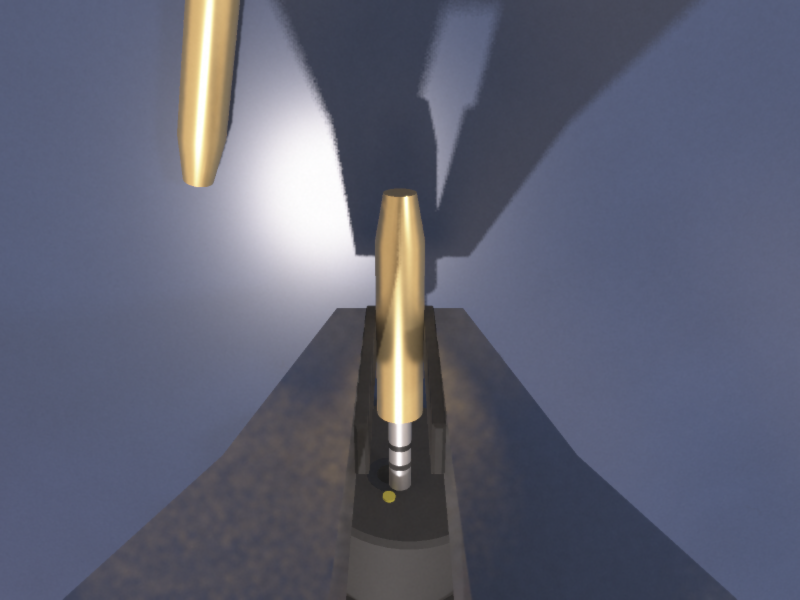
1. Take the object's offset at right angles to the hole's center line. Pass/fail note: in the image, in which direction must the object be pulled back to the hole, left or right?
Left
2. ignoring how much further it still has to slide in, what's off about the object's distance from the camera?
it's too close
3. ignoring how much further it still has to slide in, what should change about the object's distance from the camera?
make it farther
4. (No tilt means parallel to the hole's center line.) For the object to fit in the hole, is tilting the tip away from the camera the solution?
Yes
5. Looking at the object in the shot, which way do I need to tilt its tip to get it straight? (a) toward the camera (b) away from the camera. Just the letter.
b
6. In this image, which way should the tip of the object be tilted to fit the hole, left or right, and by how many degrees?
Left, 6 degrees
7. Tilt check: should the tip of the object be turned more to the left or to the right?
left
